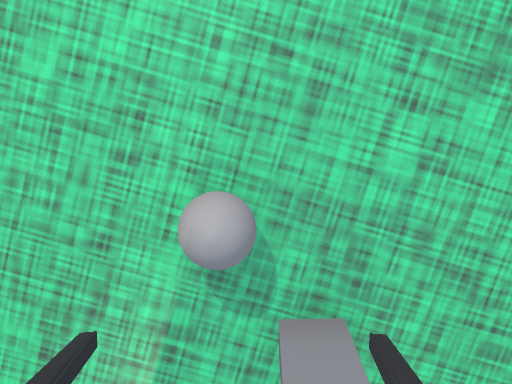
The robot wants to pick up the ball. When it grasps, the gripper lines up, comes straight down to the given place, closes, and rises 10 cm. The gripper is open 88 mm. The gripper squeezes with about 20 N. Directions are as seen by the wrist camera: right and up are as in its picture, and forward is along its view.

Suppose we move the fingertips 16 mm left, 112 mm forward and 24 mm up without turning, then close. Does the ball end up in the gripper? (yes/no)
yes

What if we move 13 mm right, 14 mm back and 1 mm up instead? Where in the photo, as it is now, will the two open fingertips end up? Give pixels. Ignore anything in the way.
(124, 351) and (425, 353)

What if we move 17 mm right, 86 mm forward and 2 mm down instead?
(188, 288) and (360, 289)

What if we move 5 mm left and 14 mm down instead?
(81, 380) and (352, 382)

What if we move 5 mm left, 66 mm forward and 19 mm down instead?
(134, 333) and (322, 334)

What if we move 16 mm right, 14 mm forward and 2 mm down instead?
(155, 332) and (404, 334)

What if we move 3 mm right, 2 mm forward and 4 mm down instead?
(108, 348) and (377, 349)

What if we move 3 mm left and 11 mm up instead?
(89, 303) and (361, 305)

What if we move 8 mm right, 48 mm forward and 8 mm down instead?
(155, 322) and (361, 323)
